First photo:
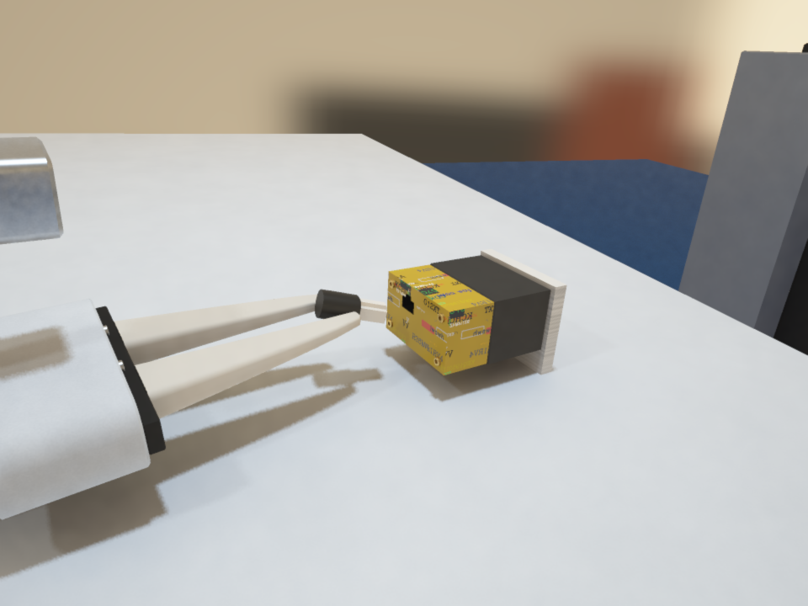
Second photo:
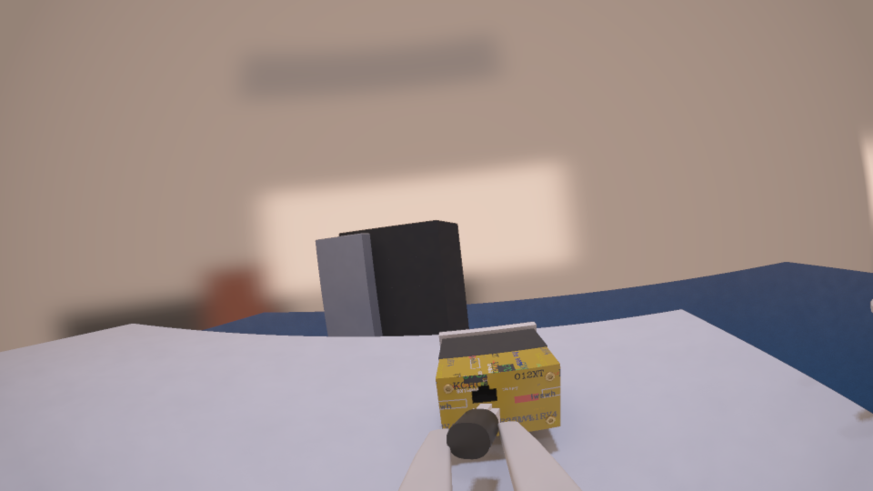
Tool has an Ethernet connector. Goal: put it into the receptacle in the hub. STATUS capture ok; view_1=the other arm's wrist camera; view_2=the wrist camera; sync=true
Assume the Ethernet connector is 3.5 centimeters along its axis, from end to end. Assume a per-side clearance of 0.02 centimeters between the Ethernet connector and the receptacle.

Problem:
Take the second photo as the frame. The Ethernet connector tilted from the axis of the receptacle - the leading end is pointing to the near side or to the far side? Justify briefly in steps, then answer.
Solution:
Leading end at (486, 415)
30 mm back along its center line: (471, 436)
If it were straight, that would be at (491, 453)
The difference has a component of 16.9 px to the near side
At about 2.2 px/mm, that's 16.9 / 2.2 = 7.7 mm
Its back end leans asin(7.7 / 30) = 15° that way, so its leading end points to the far side
Answer: far side
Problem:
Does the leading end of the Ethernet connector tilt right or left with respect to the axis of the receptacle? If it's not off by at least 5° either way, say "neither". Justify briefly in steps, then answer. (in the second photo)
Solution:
Leading end at (486, 415)
30 mm back along its center line: (471, 436)
If it were straight, that would be at (491, 453)
The difference has a component of 18.2 px left
At about 2.82 px/mm, that's 18.2 / 2.82 = 6.5 mm
Its back end leans asin(6.5 / 30) = 13° that way, so its leading end points right
Answer: right
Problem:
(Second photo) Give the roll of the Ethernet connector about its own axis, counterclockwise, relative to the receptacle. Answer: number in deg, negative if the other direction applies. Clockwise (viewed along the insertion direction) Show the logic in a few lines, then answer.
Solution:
Across its leading end, its midline runs from (473, 415) to (499, 415)
Matched to the receptacle, that would run from (473, 415) to (499, 414)
So it's rolled about 1° clockwise
Answer: -1
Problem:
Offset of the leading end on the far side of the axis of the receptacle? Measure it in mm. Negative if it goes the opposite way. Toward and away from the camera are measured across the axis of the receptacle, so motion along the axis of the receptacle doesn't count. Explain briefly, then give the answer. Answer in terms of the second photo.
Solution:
The second photo: leading end at (486, 415), receptacle at (484, 396)
The first photo: leading end at (382, 313), receptacle at (407, 304)
Let g be the gap along the axis, d the offset away from the second photo's camera, and s the offset to the right in the second photo
s ≈ -0.1 mm
In the second photo it looks 8.8 mm out along the axis: 0.44 g + 0.9 d = 8.8
In the first photo it looks 13.8 mm out along the axis: 0.87 g + 0.21 d - 0.45 s = 13.8
Solving: g = 15.2 mm, d = 2.3 mm
Answer: 2.3
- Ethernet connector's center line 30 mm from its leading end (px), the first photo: (328, 305)
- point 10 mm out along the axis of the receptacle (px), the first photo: (391, 307)
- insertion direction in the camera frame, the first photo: [0.86, -0.17, 0.49]
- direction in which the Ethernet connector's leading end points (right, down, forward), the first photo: [0.91, 0.15, 0.38]
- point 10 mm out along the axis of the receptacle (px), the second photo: (485, 405)
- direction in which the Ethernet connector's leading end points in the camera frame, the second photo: [0.31, 0.20, 0.93]
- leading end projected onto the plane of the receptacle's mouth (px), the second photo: (484, 400)
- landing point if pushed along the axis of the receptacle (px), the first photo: (407, 308)
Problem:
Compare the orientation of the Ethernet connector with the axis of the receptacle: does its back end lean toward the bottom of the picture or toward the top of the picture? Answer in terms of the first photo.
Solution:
up
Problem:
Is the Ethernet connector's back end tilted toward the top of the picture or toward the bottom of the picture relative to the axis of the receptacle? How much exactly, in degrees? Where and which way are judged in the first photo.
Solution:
up, 19°
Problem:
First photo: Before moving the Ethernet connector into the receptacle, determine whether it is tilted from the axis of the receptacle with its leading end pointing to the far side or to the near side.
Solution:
near side
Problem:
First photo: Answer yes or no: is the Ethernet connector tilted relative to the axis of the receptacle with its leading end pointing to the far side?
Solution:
no
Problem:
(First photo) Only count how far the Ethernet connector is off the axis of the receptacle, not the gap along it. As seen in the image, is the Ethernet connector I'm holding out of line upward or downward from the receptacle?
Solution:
downward
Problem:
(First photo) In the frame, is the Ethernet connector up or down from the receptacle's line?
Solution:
It's down from the line in the frame.
